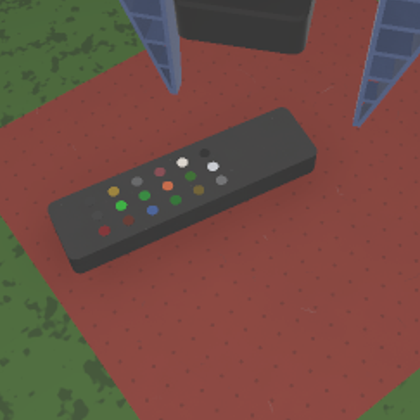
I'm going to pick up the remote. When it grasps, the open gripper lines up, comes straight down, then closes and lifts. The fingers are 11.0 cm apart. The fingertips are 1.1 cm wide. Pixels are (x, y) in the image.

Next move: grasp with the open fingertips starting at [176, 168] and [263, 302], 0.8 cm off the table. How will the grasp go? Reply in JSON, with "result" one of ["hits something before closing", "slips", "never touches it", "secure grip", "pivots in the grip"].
{"result": "hits something before closing"}
